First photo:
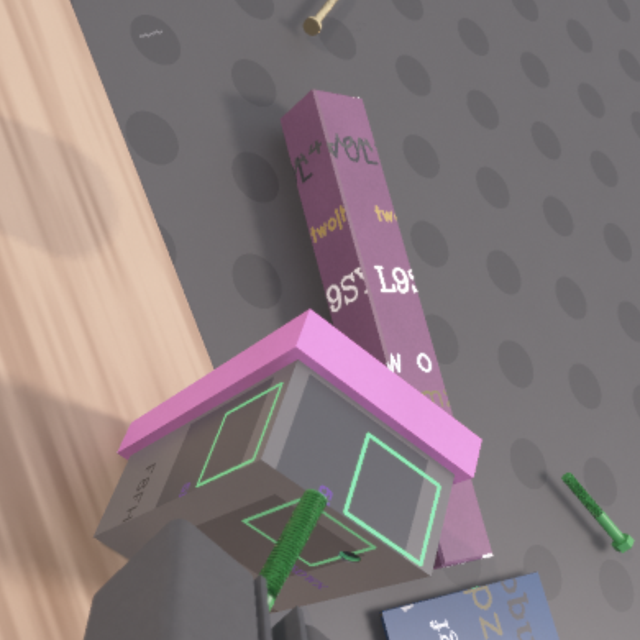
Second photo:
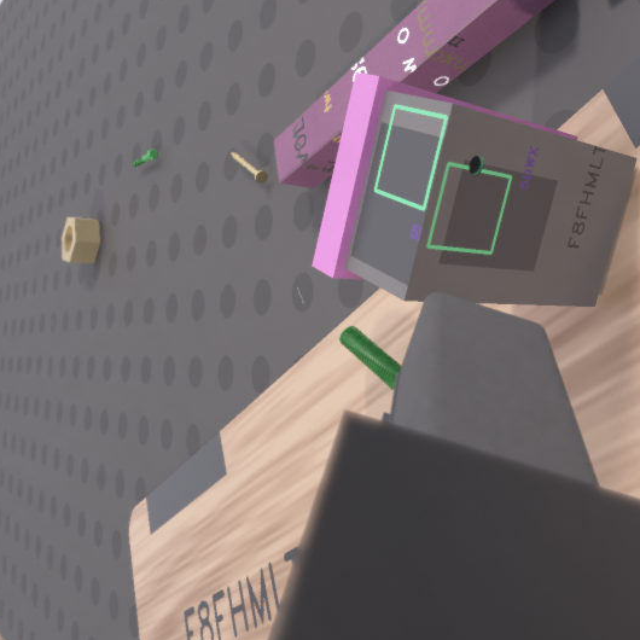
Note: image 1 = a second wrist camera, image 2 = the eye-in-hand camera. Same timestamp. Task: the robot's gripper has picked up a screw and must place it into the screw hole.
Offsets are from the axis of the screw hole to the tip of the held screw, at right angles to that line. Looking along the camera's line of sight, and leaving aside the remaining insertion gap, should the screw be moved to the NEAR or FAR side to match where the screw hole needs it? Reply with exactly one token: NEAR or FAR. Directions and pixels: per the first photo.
FAR

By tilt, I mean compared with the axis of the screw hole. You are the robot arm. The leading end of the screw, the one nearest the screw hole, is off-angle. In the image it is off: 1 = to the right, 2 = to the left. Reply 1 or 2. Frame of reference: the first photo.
1

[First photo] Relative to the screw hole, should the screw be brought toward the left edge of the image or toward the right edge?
It should be brought toward the right edge.
